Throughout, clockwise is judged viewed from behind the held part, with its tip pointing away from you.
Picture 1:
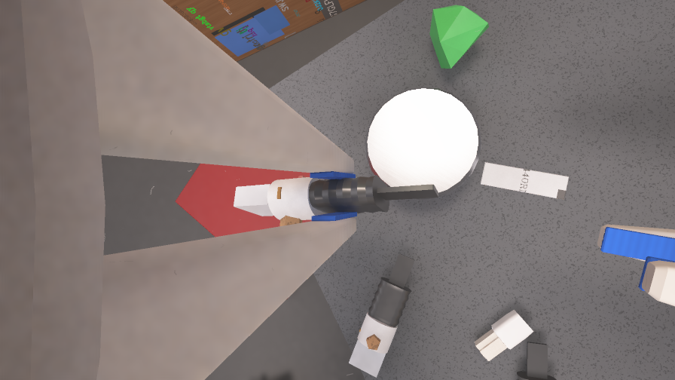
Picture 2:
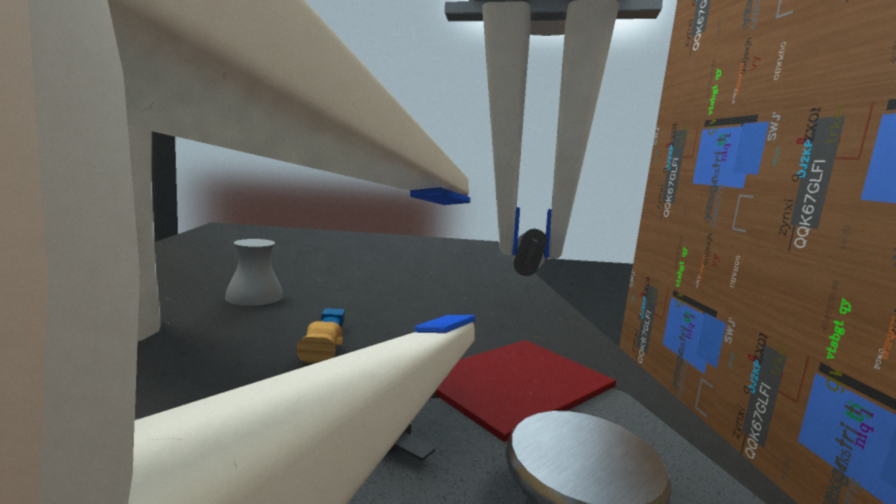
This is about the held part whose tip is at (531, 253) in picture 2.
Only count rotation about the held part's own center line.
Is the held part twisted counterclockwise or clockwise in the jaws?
counterclockwise
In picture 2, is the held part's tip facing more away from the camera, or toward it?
toward
